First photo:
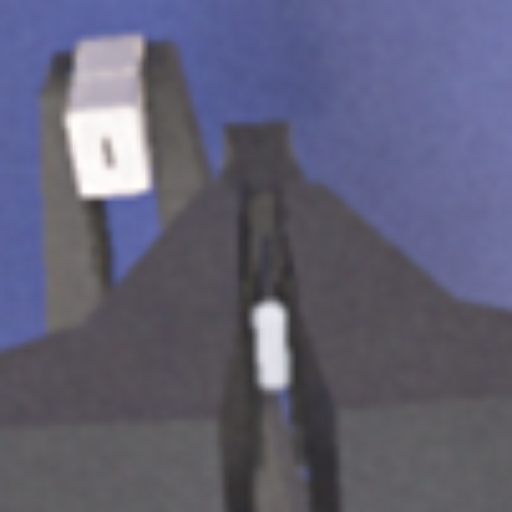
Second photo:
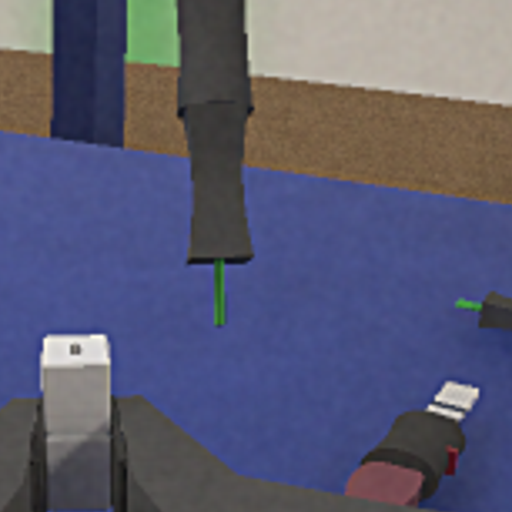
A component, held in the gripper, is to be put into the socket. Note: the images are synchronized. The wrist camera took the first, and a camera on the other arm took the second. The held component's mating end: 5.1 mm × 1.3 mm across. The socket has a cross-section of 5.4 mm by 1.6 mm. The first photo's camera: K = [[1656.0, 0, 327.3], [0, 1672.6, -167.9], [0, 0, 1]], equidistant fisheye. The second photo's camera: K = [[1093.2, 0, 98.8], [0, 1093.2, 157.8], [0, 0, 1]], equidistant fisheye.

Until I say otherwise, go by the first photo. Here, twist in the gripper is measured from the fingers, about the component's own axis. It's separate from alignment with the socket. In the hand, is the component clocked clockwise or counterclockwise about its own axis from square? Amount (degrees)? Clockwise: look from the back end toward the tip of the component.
Unclear from this view: somewhere between 8° clockwise and 29° counterclockwise. A closer look or another angle would help.
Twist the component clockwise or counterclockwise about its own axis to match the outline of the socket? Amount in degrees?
Can't tell exactly from this view: probably between 27° clockwise and 11° counterclockwise. I'd look again from closer, or from another side.
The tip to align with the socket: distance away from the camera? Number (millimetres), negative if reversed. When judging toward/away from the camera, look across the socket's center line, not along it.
3
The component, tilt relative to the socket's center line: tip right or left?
right
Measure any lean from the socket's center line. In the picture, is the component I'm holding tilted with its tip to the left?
No
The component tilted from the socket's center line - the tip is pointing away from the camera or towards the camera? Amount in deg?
away, 19°
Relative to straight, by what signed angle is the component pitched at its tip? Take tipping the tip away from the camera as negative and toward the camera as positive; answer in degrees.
-19°
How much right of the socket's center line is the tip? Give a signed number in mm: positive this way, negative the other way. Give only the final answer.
21
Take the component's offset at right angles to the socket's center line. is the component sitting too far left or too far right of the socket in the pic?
too far right
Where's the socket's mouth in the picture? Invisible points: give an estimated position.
[108, 153]
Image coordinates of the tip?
[258, 152]
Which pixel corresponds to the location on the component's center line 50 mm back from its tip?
[264, 243]
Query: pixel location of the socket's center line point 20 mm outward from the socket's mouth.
[100, 231]
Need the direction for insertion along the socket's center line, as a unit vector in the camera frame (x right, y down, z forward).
[-0.07, -0.33, 0.94]
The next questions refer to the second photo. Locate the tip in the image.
[220, 325]
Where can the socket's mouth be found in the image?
[75, 348]
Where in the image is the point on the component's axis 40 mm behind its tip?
[213, 57]
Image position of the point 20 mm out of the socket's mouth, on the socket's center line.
[72, 212]
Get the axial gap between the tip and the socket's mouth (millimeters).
3 mm
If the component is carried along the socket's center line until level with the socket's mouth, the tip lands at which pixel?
[219, 345]
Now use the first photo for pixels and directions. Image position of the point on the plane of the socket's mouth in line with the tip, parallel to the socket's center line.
[257, 141]
